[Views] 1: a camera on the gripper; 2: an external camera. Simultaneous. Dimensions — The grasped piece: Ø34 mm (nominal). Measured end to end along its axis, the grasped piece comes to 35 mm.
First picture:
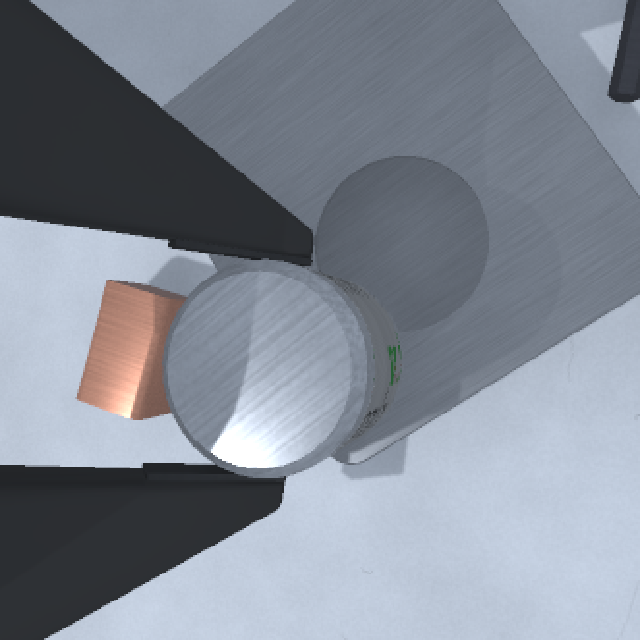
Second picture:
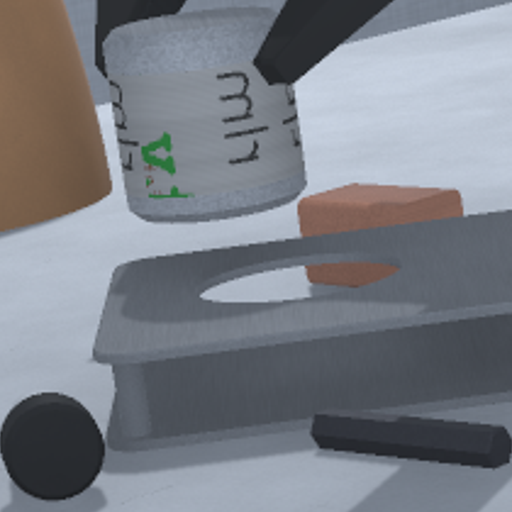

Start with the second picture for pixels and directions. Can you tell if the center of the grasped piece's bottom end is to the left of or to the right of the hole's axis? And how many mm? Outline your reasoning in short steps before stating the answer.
Leading end at (219, 205), hole at (298, 277)
Gap along the axis ≈ 10.5 mm
Pushed straight in, it lands at (227, 260)
Its miss has a component of 68.0 px to the left
Scale that way ≈ 5.39 px/mm
Offset = 68.0 / 5.39 = 12.6 mm
Answer: left, 12.6 mm

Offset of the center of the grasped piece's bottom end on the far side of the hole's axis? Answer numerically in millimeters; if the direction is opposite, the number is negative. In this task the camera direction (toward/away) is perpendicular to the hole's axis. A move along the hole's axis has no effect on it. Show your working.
The second picture: leading end at (219, 205), hole at (298, 277)
The first picture: leading end at (323, 360), hole at (399, 243)
Let g be the gap along the axis, d the offset away from the second picture's camera, and s the offset to the right in the second picture
s ≈ -12.6 mm
In the second picture it looks 15.3 mm out along the axis: 0.98 g + 0.2 d = 15.3
In the first picture it looks 28.1 mm across the axis (down is positive): 0.95 d - 0.32 s = 28.1
Solving: g = 10.4 mm, d = 25.3 mm
Answer: 25.3
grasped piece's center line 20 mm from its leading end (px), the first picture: (289, 364)
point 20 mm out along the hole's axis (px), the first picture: (379, 229)
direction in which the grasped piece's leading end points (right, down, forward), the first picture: [0.24, 0.02, 0.97]
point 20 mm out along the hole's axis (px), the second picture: (283, 168)
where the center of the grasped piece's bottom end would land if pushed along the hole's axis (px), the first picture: (337, 358)

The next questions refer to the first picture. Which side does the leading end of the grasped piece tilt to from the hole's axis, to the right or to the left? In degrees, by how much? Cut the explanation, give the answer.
0 deg
